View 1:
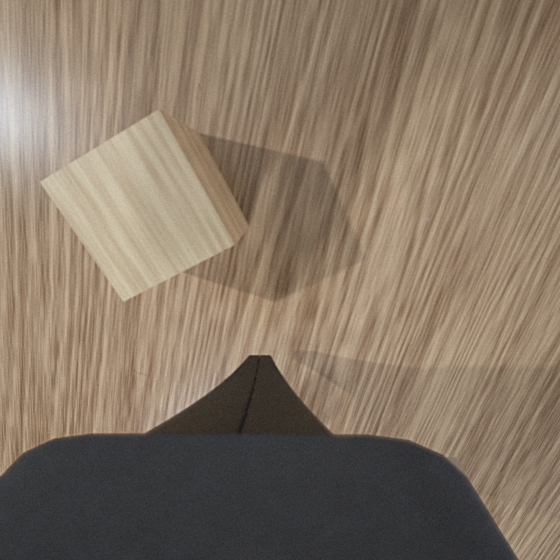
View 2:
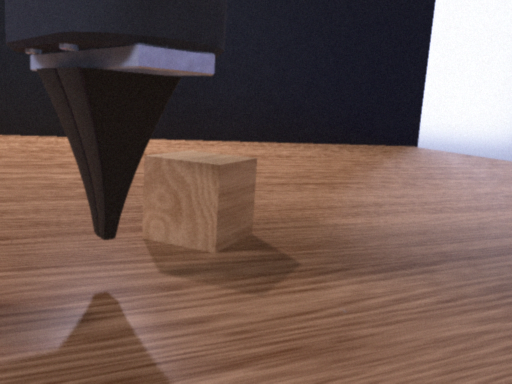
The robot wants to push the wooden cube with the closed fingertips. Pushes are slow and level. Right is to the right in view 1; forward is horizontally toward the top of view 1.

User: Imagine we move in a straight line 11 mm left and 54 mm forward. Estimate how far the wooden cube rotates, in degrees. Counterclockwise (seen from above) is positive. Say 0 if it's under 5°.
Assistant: 21
